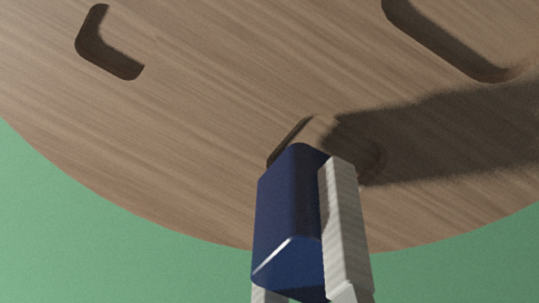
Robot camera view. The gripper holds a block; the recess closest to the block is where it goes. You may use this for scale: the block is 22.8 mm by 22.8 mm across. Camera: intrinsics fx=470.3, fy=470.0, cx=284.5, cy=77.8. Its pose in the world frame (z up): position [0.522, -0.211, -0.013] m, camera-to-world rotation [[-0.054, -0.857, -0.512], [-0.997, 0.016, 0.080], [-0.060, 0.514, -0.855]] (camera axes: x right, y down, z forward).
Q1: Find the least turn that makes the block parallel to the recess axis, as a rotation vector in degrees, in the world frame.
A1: [-3, 3, 0]
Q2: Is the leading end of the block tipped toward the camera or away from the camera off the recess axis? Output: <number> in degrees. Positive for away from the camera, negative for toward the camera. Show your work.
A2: If it were straight, the block would be seen about 43° from end-on
It's seen about 46° from end-on
Its tail end leans 46 - 43 = 3° away from the camera, so its leading end points toward the camera
=> -3
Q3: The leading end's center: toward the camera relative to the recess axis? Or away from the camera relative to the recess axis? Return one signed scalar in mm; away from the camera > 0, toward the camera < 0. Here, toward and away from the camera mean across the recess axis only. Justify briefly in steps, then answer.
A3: Leading end at [305, 177], recess at [326, 163]
Gap along the axis ≈ 7.7 mm
Pushed straight in, it lands at [306, 160]
Its miss has a component of 2.4 px toward the camera
Scale that way ≈ 2.5 px/mm
Offset = 2.4 / 2.5 = 1.0 mm
=> -1.0
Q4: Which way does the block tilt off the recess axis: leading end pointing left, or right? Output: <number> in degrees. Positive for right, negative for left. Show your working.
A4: Leading end at [305, 177]
30 mm back along its center line: [309, 270]
If it were straight, that would be at [303, 265]
The difference has a component of 6.6 px right
At about 4.2 px/mm, that's 6.6 / 4.2 = 1.6 mm
Its tail end leans asin(1.6 / 30) = 3° that way, so its leading end points left
=> -3
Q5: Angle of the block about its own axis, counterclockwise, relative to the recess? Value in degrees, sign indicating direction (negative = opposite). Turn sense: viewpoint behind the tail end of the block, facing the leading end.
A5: 0
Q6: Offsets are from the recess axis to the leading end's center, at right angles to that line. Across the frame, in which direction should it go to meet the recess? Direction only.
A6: right
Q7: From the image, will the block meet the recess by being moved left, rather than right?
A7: No
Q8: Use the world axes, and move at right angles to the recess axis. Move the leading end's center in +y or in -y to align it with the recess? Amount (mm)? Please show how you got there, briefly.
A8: Move right ≈ 6.1 mm, along [-0.02, -1.00, 0.00]
Move away from the camera ≈ 1.0 mm, along [-1.00, 0.02, 0.00]
y: 6.1 × -1.0 + 1.0 × 0.02 = -6.1 mm
=> -y, 6.1 mm
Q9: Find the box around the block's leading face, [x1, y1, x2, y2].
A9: [254, 138, 358, 212]
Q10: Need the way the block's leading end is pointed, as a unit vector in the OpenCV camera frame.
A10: [0.01, -0.56, 0.83]
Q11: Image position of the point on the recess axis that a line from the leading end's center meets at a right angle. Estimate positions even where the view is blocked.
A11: [326, 180]
